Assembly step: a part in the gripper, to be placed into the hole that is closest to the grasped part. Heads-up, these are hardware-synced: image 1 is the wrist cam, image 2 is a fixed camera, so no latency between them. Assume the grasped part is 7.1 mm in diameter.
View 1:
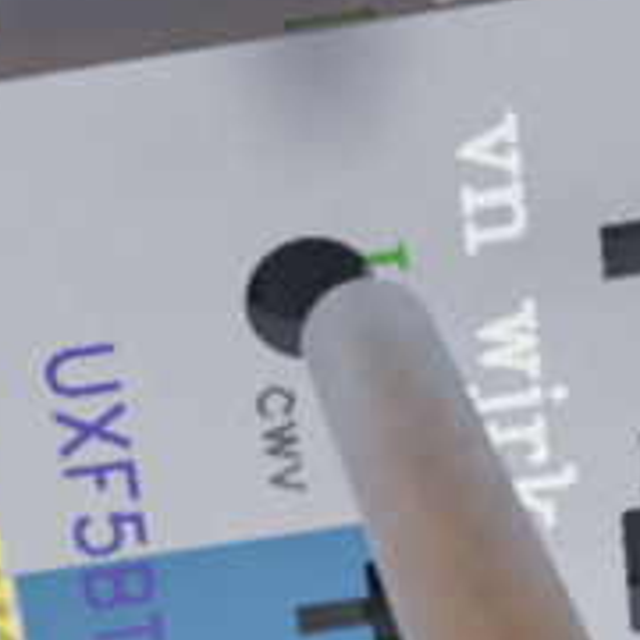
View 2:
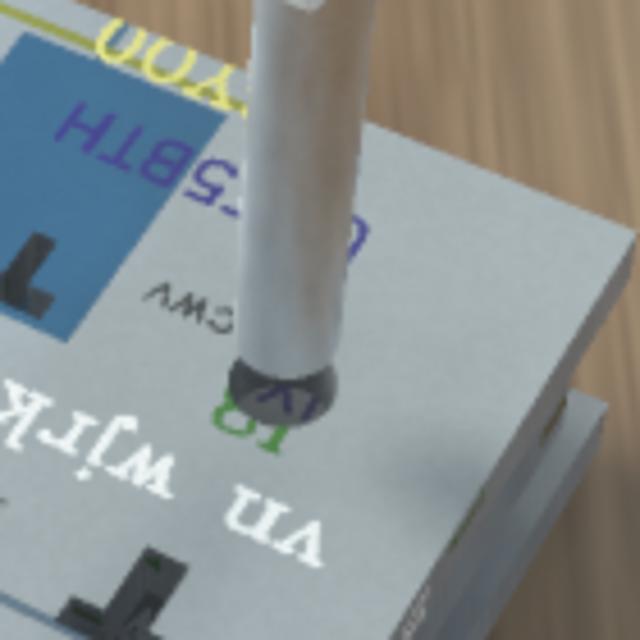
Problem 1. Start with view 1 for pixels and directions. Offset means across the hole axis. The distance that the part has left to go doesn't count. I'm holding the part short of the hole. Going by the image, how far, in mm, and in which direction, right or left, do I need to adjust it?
2.2 mm, left
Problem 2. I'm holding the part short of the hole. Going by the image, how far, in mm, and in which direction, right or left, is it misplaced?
2.2 mm, right
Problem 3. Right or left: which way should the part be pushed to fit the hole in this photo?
It should be pushed to the left.
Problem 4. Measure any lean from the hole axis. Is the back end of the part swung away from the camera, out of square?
No
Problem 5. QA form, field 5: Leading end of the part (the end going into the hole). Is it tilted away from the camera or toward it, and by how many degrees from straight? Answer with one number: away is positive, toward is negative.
2°
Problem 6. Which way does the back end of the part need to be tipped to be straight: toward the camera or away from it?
The back end needs to be tipped away from the camera.
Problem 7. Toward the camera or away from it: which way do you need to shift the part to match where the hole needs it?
Away
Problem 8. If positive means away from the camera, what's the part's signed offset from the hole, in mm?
-0.6 mm
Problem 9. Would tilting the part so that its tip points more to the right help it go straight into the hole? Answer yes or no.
yes
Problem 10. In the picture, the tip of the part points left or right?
left
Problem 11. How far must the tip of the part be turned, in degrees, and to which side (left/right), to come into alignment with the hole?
2 degrees, right
